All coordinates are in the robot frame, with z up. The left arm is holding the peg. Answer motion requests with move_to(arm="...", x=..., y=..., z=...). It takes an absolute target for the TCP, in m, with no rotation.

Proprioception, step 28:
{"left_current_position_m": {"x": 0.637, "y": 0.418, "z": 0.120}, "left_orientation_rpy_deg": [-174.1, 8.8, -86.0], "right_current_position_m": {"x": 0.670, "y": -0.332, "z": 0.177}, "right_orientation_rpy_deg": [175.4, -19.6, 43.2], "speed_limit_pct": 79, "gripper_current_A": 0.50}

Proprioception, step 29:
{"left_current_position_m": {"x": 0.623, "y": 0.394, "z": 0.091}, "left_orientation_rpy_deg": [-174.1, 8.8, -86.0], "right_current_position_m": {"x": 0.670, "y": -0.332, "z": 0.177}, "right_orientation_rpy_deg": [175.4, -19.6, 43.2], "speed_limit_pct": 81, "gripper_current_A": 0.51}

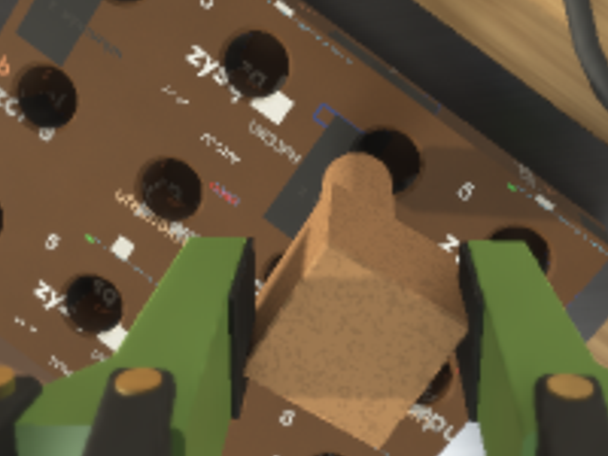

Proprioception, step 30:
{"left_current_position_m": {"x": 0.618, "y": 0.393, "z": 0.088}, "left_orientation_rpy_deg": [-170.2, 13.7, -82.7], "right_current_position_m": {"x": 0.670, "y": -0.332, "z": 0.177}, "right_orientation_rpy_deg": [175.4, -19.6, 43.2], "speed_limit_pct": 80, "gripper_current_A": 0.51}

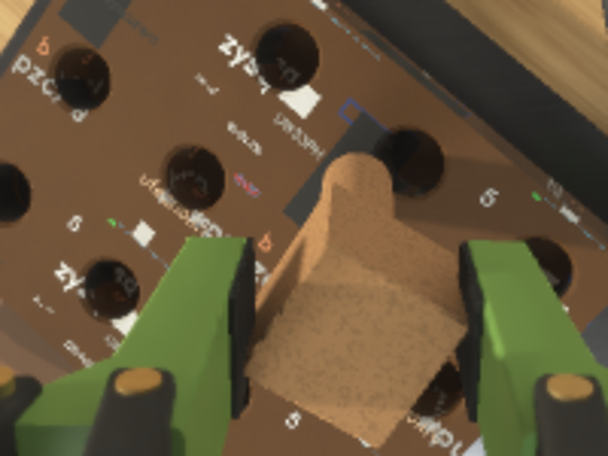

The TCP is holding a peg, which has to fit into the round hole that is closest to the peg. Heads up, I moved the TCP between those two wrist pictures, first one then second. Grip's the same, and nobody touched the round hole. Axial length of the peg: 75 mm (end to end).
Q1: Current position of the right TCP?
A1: {"x": 0.670, "y": -0.332, "z": 0.177}
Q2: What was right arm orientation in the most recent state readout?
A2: [175.4, -19.6, 43.2]
